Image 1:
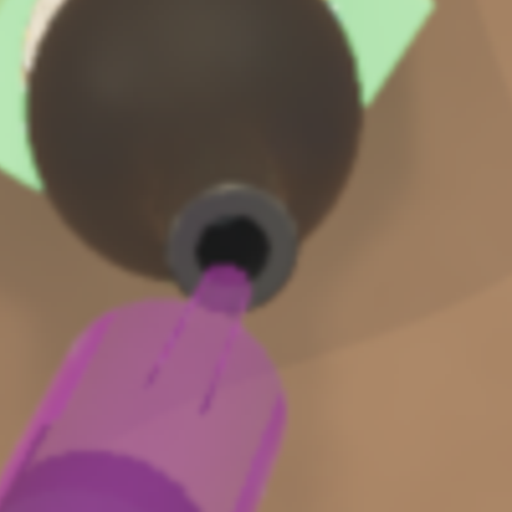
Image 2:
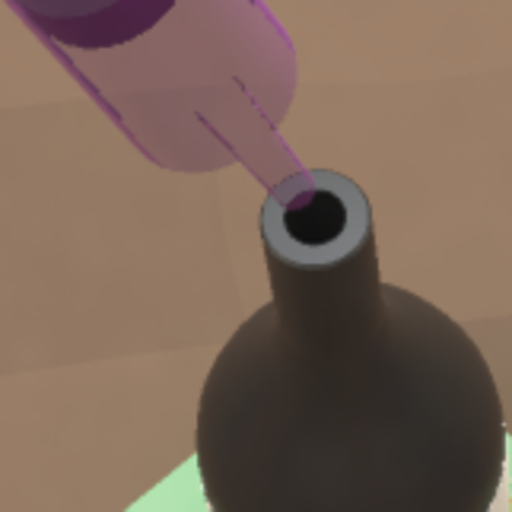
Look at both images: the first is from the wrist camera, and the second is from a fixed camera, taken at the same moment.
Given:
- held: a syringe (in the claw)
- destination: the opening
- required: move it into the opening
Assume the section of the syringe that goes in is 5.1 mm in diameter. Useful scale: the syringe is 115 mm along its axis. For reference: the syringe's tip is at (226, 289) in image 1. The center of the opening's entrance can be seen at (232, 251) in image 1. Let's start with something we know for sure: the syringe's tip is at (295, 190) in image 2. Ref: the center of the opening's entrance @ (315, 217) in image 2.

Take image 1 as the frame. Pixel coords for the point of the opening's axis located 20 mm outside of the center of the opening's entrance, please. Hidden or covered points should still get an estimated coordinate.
(252, 319)

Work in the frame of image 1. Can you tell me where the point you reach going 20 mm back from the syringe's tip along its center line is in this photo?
(179, 390)

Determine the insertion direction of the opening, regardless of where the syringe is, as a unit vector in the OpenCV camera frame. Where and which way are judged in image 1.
[0.00, -0.42, 0.91]

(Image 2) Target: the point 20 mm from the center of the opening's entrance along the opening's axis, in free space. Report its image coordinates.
(299, 118)

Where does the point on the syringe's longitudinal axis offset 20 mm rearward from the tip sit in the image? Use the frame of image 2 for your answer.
(221, 101)

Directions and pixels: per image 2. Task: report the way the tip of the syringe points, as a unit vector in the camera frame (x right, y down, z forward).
[0.34, 0.30, 0.89]

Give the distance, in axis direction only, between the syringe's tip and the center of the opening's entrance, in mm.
7

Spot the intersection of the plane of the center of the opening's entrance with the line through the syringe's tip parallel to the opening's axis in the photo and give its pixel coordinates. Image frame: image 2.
(301, 225)

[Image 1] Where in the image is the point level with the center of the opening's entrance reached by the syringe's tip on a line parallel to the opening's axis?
(219, 264)

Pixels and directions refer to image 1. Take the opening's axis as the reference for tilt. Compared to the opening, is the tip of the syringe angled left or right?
Right.

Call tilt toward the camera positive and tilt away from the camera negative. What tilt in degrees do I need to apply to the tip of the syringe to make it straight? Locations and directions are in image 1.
-2°

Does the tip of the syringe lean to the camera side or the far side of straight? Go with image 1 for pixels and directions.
It leans to the camera side, by 2°.

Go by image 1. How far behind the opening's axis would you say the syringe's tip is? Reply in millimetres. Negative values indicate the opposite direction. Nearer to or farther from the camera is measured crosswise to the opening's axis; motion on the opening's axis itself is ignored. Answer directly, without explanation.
1
